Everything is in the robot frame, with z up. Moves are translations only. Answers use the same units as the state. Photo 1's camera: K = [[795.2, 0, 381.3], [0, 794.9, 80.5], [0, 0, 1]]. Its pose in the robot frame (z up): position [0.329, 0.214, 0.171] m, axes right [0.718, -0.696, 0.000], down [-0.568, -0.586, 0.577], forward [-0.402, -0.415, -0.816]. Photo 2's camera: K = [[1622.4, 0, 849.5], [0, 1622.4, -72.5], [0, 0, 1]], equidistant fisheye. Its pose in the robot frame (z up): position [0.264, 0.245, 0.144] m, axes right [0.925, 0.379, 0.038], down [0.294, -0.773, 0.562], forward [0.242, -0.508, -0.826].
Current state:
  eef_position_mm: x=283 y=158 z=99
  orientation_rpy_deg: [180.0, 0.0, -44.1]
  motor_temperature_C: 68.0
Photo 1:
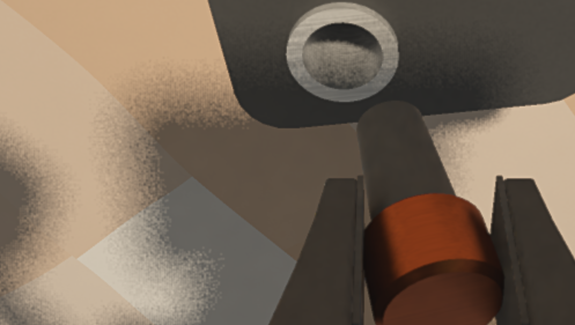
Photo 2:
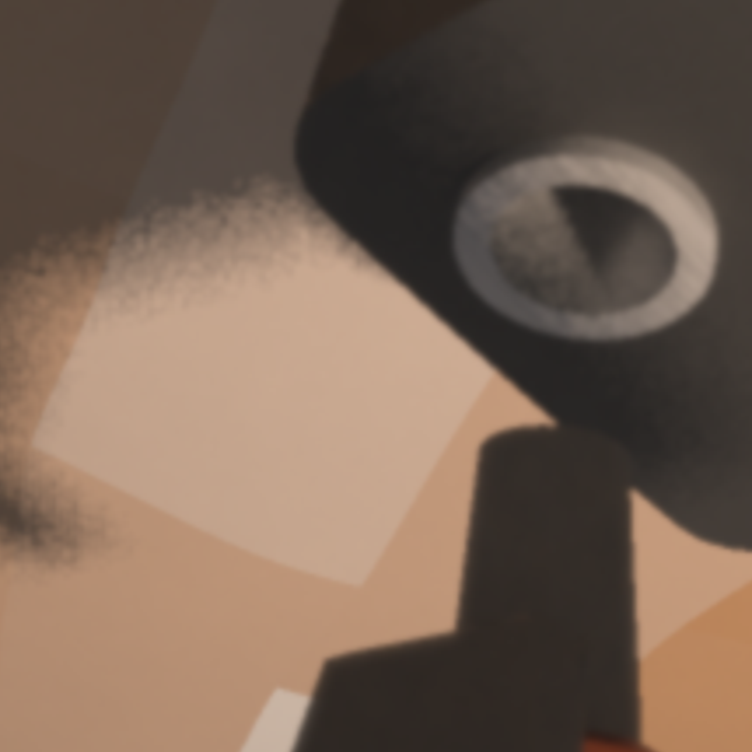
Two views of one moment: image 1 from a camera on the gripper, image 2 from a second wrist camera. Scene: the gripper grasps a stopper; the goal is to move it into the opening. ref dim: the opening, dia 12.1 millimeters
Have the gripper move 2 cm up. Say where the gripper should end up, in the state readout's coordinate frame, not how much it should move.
x=283 y=158 z=119

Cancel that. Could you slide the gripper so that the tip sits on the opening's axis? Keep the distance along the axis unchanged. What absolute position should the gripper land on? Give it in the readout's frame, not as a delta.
x=282 y=167 z=99
